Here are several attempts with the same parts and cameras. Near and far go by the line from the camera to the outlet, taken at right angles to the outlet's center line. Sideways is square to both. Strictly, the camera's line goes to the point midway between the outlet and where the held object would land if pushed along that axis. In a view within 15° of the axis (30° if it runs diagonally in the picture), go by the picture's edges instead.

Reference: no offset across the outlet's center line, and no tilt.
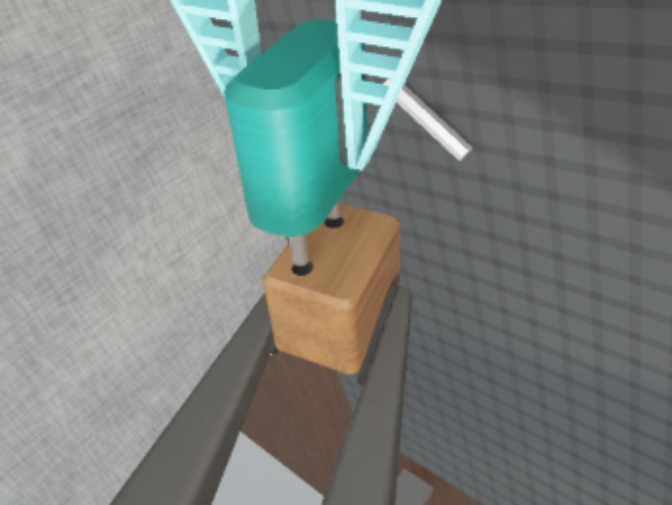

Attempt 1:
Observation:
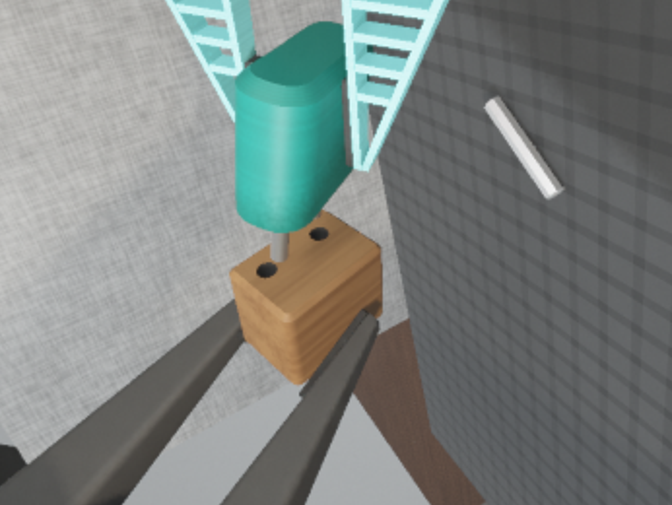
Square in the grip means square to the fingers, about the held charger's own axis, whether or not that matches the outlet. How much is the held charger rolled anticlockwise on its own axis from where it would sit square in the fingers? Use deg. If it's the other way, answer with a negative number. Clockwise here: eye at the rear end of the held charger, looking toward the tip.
0
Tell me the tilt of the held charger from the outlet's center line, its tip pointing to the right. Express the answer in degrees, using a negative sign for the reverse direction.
-9
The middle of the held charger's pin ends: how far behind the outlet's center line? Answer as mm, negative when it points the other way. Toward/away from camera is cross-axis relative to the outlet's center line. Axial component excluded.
-1.5
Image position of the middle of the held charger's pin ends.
(297, 235)
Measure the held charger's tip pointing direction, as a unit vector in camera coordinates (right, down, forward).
[-0.15, 0.81, 0.57]

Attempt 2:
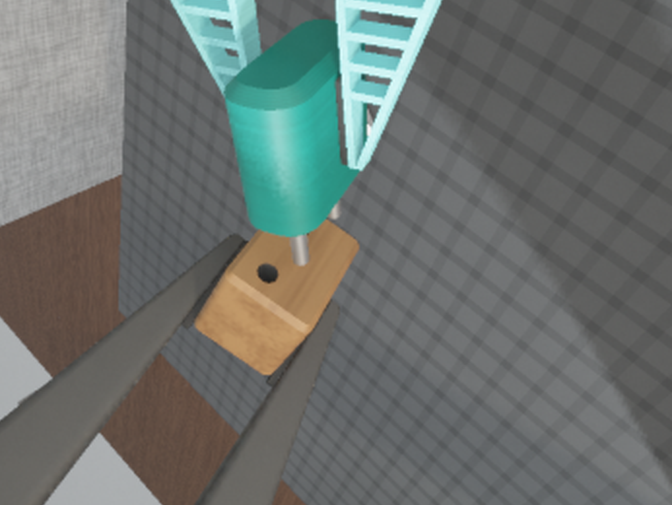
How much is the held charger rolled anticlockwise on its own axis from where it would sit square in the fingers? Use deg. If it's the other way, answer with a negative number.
0
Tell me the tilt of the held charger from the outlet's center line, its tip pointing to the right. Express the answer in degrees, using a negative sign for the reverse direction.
30
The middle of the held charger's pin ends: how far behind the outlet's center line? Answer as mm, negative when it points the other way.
6.0
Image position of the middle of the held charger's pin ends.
(318, 236)
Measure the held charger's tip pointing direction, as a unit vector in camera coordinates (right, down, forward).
[0.00, 0.81, 0.58]

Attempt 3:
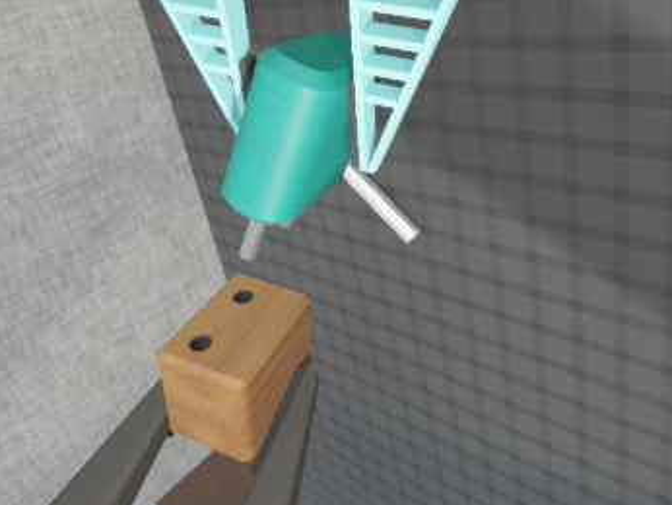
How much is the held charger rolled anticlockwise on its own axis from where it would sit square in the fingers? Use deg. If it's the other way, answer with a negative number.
1
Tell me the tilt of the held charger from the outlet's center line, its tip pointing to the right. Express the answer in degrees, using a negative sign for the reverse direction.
-17
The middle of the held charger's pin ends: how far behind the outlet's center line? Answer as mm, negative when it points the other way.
4.6
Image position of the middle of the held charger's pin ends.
(267, 239)
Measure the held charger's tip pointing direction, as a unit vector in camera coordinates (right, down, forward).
[-0.35, 0.84, 0.42]

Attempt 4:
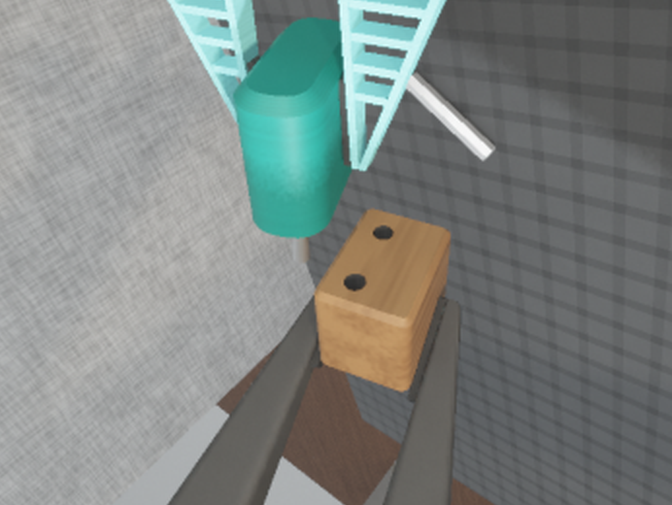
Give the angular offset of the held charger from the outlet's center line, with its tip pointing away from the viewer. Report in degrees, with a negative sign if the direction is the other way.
2
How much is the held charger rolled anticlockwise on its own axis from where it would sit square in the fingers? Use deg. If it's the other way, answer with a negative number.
9
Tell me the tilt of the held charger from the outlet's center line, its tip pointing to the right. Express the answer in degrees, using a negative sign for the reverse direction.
-1
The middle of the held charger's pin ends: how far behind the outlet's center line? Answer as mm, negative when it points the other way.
9.4
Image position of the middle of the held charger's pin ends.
(312, 232)
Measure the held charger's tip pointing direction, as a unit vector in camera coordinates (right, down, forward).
[-0.04, 0.78, 0.62]

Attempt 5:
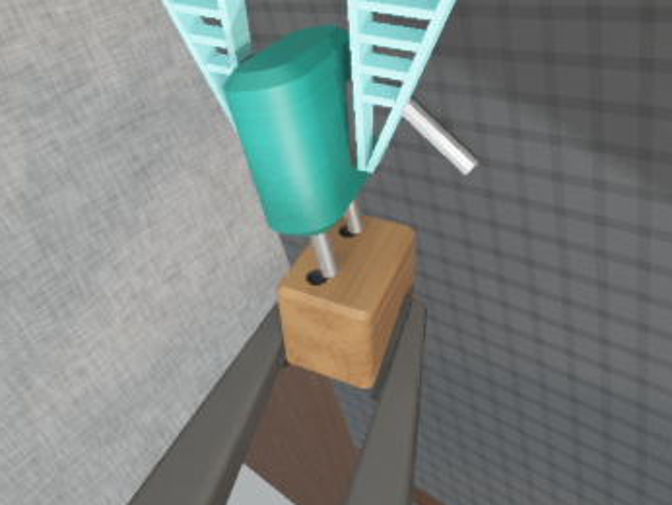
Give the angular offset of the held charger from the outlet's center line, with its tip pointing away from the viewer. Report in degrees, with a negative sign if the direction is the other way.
-11
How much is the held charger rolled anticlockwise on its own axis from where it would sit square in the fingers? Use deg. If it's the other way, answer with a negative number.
5
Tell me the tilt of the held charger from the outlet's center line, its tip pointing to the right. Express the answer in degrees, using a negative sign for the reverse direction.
10
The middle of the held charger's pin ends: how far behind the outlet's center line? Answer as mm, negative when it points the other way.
-2.5
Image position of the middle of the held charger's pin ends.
(344, 250)
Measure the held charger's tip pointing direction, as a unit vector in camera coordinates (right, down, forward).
[0.19, 0.89, 0.41]

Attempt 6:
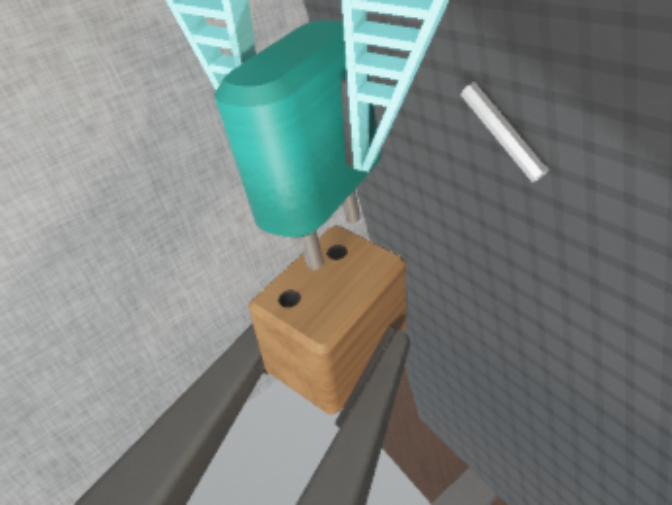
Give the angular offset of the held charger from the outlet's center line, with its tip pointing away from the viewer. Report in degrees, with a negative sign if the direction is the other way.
-6
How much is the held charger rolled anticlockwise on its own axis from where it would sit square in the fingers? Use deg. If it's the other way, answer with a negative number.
-6
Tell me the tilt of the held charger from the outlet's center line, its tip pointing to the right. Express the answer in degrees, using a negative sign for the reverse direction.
5
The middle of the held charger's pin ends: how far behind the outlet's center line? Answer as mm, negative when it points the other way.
6.5
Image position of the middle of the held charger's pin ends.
(335, 241)
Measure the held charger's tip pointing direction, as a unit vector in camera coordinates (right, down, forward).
[0.12, 0.83, 0.54]

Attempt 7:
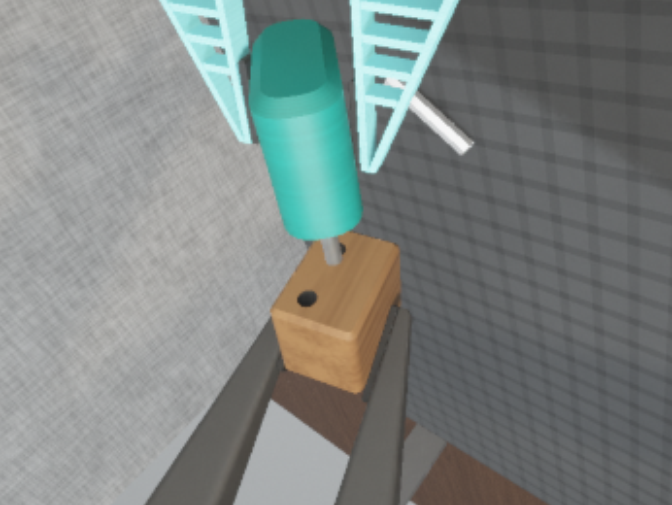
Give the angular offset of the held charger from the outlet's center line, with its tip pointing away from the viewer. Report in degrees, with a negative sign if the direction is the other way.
-2
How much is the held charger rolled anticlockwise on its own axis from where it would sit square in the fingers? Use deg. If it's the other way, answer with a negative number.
30
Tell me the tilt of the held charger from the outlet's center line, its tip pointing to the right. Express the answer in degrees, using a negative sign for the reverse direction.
3
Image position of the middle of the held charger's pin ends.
(331, 234)
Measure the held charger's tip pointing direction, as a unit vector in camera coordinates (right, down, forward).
[0.09, 0.79, 0.61]
